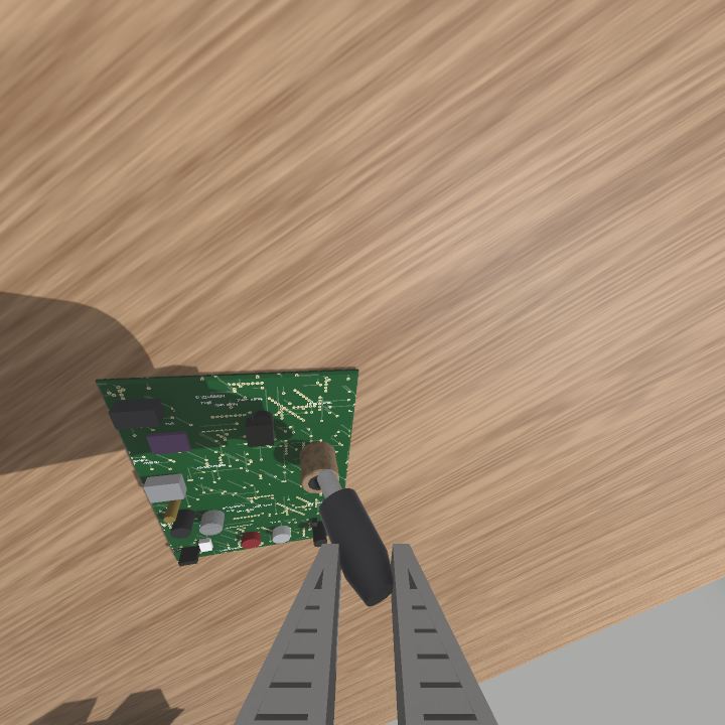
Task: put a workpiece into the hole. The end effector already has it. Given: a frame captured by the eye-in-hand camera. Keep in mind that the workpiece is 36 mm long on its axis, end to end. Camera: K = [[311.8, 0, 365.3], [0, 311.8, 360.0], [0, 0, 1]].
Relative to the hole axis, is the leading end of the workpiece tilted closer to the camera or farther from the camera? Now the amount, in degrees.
Farther, 0.6°

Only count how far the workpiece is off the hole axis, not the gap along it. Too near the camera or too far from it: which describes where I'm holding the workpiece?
Too near the camera.

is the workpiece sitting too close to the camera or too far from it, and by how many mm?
too close to the camera, 8.3 mm

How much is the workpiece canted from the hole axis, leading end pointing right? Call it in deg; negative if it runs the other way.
-14.4

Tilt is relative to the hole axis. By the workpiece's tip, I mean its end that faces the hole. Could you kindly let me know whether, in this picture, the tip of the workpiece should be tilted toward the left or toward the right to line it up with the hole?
The tip should be tilted toward the right.

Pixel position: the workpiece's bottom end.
(324, 473)

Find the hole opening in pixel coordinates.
(320, 482)

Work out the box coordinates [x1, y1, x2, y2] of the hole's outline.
[311, 476, 330, 488]

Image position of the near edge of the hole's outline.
(319, 476)

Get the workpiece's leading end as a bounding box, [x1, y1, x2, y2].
[318, 469, 330, 478]

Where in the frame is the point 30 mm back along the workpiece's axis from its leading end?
(369, 569)

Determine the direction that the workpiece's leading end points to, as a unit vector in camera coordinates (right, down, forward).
[-0.45, -0.49, 0.74]

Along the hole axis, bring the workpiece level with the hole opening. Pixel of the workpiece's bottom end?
(323, 465)

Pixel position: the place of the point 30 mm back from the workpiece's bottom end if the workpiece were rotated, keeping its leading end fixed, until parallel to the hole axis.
(338, 582)
